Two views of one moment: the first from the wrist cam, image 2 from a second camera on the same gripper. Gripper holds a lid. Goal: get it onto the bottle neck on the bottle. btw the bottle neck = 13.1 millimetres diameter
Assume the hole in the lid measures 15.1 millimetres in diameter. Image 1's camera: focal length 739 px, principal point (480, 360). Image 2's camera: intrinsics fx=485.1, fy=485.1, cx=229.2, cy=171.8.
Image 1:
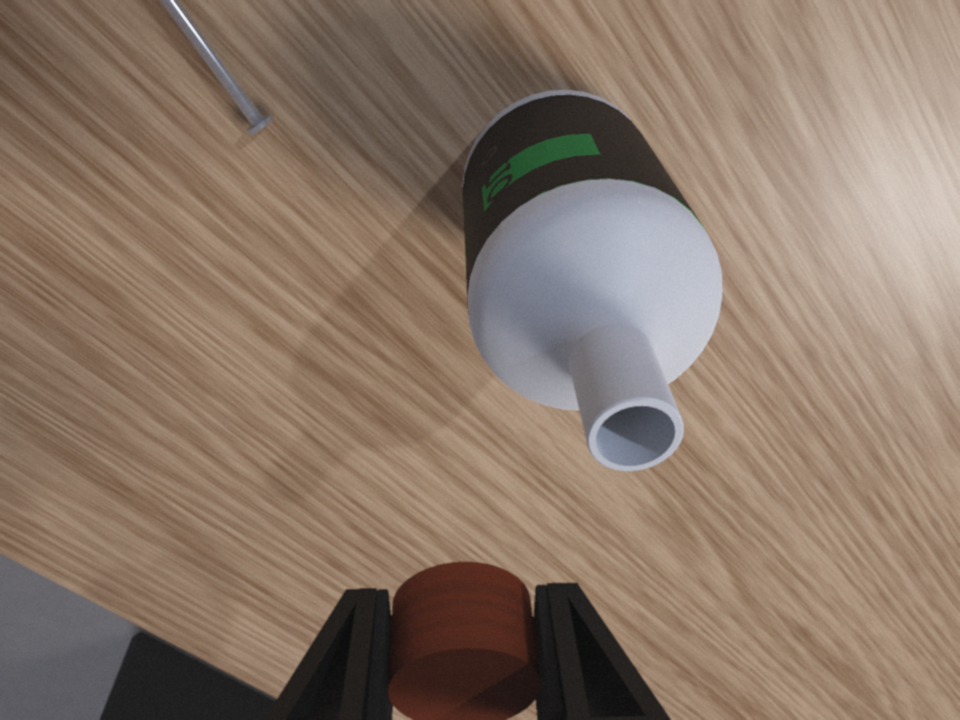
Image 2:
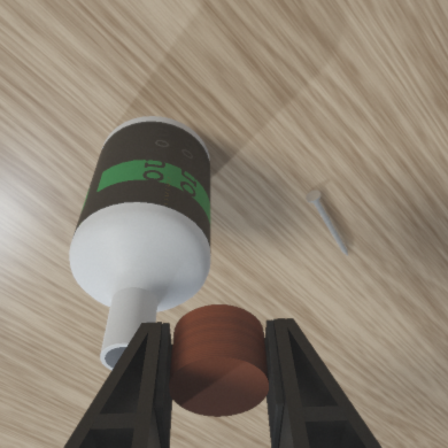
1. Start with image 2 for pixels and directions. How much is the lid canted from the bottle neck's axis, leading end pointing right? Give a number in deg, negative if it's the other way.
1
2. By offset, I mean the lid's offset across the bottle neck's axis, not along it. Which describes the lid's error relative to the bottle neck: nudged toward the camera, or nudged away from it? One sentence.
It's nudged toward the camera.
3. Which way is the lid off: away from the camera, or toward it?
toward
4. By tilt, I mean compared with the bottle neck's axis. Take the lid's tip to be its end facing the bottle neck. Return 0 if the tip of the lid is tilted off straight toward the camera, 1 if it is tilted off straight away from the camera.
1
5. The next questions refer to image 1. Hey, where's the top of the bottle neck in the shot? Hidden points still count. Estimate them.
(635, 436)
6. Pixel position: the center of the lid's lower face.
(461, 603)
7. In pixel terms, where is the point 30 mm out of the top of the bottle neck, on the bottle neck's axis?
(696, 631)
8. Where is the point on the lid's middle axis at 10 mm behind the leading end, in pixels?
(464, 670)
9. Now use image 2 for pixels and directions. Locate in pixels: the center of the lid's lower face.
(218, 334)
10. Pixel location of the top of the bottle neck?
(126, 359)
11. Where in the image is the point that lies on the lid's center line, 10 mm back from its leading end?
(218, 375)
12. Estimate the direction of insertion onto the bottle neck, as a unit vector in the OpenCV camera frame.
[-0.04, -0.58, 0.81]
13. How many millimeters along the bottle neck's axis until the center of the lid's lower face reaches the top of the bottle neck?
9.3 mm
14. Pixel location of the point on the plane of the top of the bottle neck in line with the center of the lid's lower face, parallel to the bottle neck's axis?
(218, 299)
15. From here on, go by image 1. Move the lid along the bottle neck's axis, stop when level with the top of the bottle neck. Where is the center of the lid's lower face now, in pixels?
(460, 551)
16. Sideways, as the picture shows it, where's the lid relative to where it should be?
Too far left
